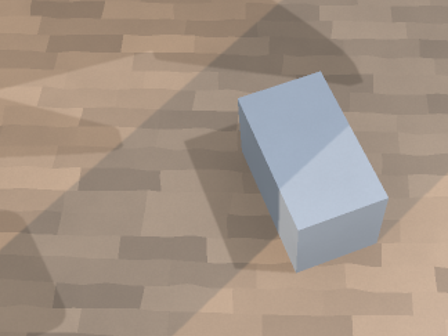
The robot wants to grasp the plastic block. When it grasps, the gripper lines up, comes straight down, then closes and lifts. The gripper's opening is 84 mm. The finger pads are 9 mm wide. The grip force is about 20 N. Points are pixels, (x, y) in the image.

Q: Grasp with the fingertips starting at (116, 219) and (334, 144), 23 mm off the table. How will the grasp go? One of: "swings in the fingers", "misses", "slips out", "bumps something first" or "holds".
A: bumps something first
